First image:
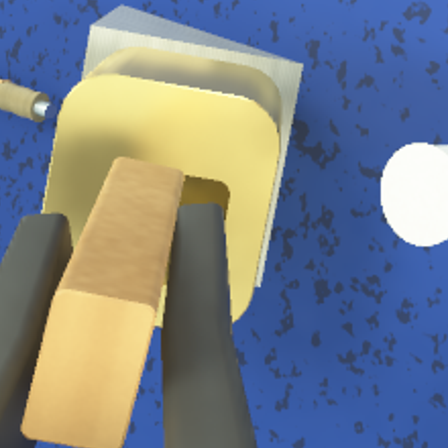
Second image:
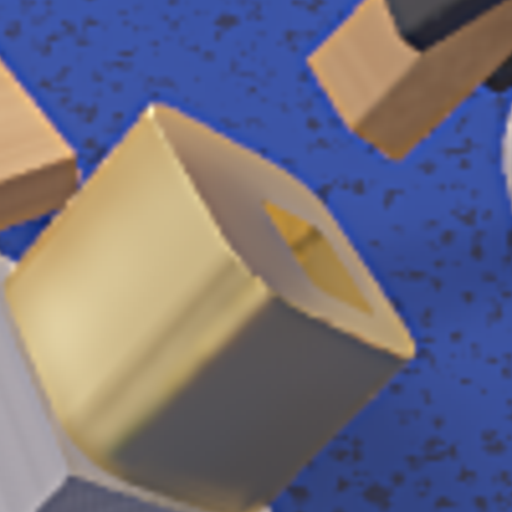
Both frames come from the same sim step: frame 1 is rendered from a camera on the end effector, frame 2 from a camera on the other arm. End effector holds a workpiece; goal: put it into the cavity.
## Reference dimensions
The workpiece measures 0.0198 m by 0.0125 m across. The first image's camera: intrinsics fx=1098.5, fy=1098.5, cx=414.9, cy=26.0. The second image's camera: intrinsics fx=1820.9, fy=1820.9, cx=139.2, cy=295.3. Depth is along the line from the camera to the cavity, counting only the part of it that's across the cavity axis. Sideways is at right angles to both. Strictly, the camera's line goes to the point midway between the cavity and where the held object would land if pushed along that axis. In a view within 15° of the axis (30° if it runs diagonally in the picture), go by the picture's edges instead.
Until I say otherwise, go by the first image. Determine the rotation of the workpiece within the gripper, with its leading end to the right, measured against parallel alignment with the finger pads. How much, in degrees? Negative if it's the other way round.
-2
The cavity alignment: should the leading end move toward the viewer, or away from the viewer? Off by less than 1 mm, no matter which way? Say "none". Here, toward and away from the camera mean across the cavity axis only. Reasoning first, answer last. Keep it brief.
The first image: leading end at (137, 215), cavity at (183, 231)
The second image: leading end at (352, 111), cavity at (317, 256)
Let g be the gap along the axis, d the offset away from the first image's camera, and s the offset to the right in the first image
s ≈ -8.9 mm
In the first image it looks -0.6 mm out along the axis: 0.31 g + 0.95 d + 0.06 s = -0.6
In the second image it looks 19.8 mm out along the axis: 0.96 g - 0.22 d + 0.16 s = 19.8
Solving: g = 20.6 mm, d = -6.8 mm
Answer: away
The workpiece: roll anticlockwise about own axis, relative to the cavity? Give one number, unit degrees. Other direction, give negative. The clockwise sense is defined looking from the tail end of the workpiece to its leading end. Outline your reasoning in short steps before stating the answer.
Across its leading end, its midline runs from (102, 207) to (172, 222)
Matched to the cavity, that would run from (101, 210) to (173, 220)
So it's rolled about 4° clockwise
Answer: -4
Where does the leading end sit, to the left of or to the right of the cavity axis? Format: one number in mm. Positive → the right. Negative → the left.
-8.9
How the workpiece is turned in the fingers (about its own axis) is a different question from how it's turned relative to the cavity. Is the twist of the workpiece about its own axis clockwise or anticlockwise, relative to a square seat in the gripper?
clockwise
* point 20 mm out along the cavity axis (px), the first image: (172, 266)
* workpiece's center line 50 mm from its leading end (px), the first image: (100, 336)
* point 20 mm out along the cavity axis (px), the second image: (404, 164)
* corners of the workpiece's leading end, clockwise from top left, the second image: (304, 58), (355, 94), (401, 167), (348, 130)
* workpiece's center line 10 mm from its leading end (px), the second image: (398, 65)
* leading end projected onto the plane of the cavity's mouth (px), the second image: (265, 207)
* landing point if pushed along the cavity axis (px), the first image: (151, 184)
